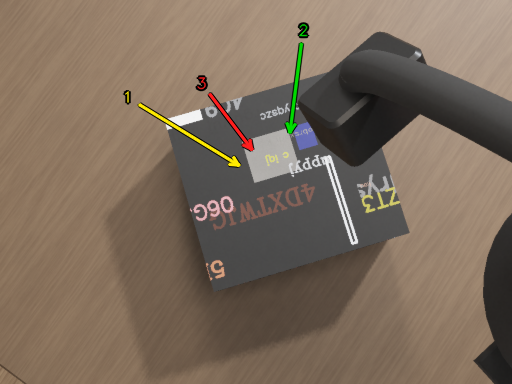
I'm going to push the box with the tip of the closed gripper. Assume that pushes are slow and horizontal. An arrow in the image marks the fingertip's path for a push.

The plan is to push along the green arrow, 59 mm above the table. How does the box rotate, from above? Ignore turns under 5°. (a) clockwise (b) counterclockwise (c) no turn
c
